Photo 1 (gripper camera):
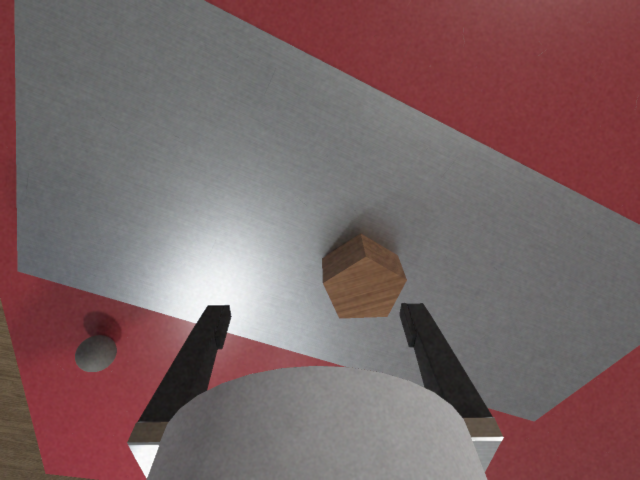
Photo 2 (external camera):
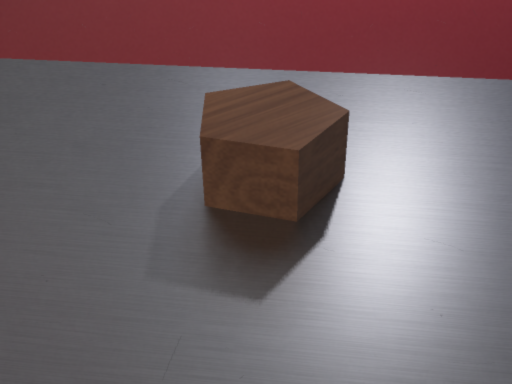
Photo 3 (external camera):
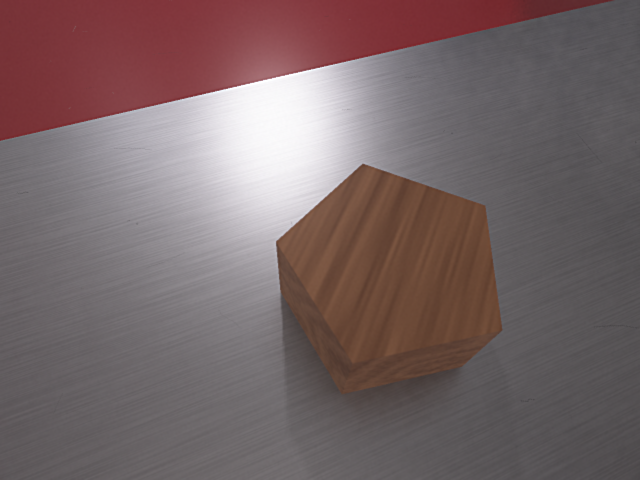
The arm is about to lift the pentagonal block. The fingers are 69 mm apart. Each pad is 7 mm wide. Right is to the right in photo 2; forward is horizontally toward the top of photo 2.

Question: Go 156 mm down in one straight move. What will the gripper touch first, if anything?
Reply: Nothing
